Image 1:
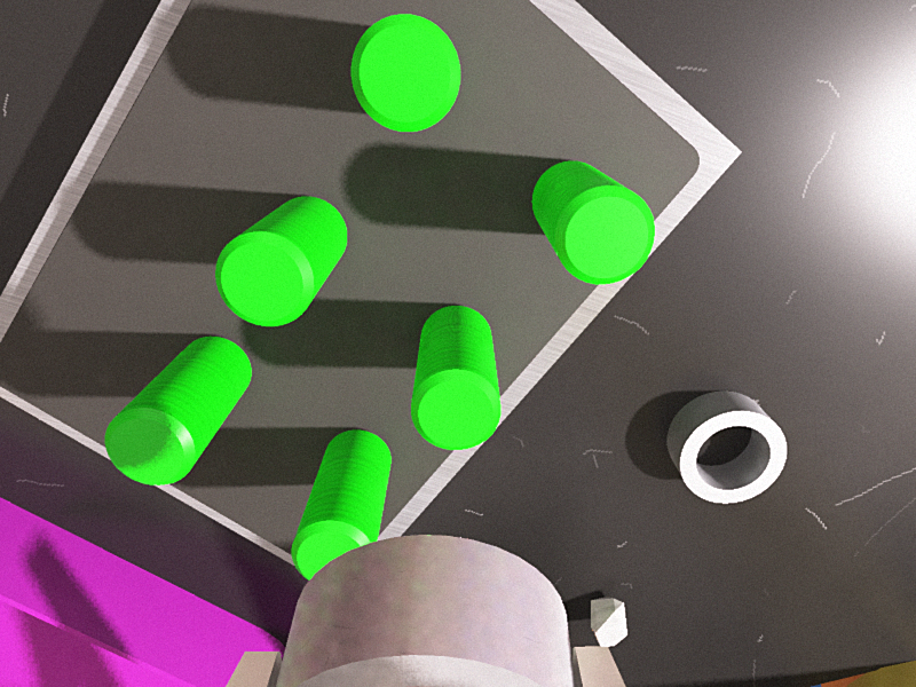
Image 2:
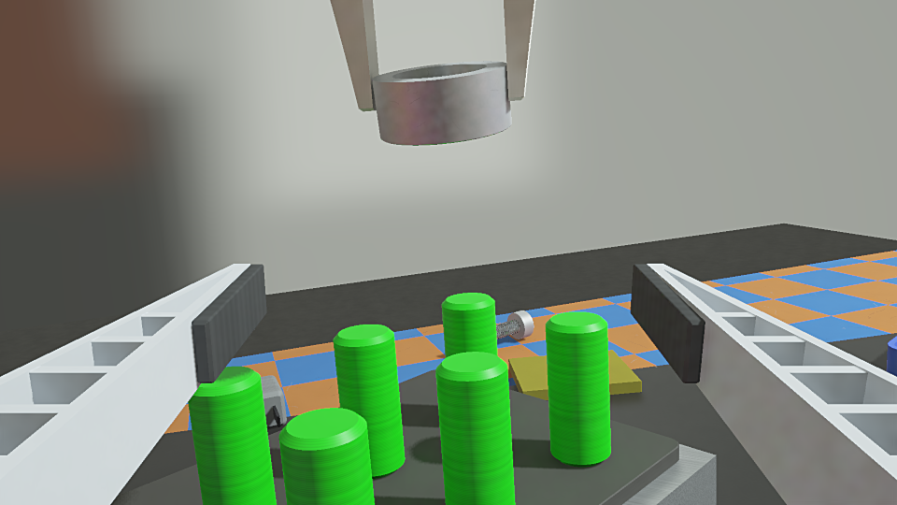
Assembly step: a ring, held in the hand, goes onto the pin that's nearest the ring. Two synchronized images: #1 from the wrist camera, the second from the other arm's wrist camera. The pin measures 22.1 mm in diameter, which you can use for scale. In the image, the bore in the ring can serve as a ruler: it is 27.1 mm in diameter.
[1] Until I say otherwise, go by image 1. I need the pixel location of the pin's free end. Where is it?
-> [455, 414]
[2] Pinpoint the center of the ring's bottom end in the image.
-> [431, 627]
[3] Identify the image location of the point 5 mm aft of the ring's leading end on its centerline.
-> [429, 659]
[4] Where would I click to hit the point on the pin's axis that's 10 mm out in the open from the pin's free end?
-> [455, 434]
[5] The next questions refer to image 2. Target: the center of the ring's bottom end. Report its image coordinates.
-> [445, 130]
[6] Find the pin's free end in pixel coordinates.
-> [471, 361]
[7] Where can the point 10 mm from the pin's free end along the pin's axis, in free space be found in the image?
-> [469, 330]
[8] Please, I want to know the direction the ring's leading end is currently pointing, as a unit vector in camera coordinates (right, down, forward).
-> [0.11, 0.93, 0.35]
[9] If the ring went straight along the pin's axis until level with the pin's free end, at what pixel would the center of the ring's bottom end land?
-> [461, 359]
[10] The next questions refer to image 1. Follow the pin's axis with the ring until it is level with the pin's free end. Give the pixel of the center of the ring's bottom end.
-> [441, 405]
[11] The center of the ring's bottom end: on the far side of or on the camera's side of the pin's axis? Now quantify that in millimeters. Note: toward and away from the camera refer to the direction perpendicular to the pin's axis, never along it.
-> camera's side, 2.3 mm
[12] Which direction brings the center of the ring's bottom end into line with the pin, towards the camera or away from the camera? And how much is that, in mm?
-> away, 2.3 mm
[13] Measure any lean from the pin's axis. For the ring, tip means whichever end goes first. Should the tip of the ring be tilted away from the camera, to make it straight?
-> Yes
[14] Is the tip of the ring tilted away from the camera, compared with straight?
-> No
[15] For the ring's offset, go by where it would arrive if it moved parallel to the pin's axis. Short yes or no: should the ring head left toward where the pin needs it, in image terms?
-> No
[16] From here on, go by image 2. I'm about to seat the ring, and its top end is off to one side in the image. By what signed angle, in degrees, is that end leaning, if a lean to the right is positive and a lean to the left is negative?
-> -2°
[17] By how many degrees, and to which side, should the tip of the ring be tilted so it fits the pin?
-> 2° to the left
